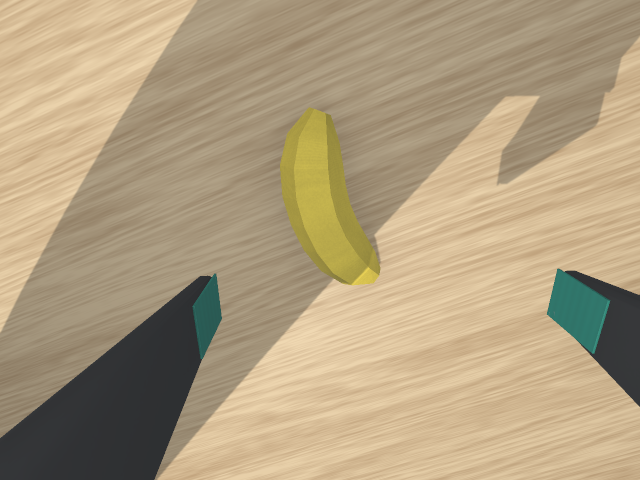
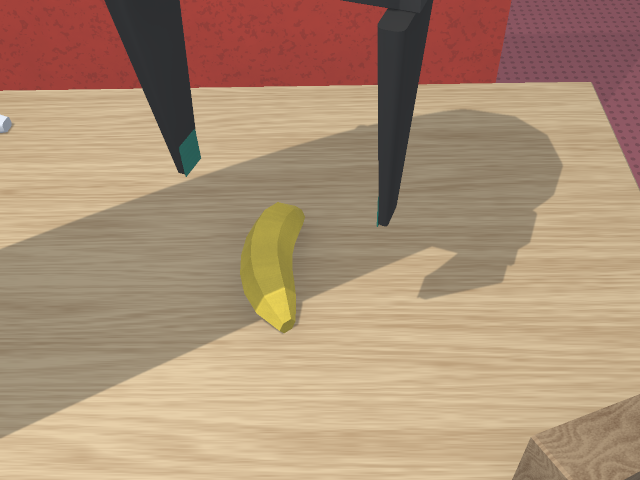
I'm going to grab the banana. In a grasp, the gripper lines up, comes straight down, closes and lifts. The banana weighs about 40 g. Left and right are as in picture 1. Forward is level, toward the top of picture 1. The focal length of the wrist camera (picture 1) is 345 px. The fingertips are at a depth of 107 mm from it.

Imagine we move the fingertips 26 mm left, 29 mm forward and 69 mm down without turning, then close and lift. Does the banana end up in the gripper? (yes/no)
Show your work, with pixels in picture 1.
Open fingertips: [196, 169] and [416, 166]
Their height above the table: 10 mm
Way in: clear.
The fingers overlap it by 16 mm from their tips.
Width at the pads: 29 mm
Once gripped, the pads press on it about 5° from head-on.
Weight: about 40 g
Center of mass: [326, 212], 22 mm horizontally from the middle of where it's gripped
The pads can hold that.
Answer: yes

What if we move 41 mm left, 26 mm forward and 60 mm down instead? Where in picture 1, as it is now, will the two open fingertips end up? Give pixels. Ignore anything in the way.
[159, 179] and [388, 175]

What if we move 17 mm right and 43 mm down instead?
[285, 248] and [527, 244]

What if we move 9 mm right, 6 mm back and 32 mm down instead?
[265, 272] and [521, 268]

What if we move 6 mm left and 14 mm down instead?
[214, 276] and [509, 272]
